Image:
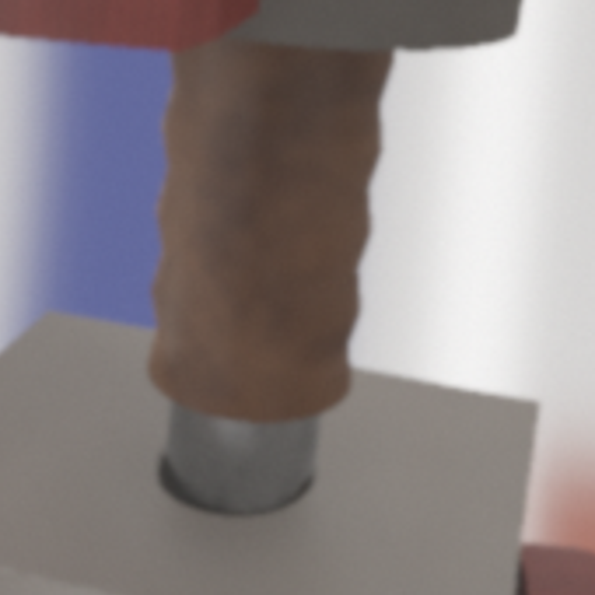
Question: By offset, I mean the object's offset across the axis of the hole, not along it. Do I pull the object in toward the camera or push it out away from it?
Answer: Push it out away from the camera, 1.5 mm.
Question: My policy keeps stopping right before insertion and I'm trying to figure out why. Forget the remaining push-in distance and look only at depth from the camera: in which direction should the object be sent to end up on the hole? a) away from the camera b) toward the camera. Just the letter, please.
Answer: a
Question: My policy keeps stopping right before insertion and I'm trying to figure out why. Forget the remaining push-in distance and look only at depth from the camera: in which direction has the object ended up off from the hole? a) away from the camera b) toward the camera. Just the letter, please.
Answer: b
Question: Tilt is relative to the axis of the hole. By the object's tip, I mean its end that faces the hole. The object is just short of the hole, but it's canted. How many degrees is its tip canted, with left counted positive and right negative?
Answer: +2°
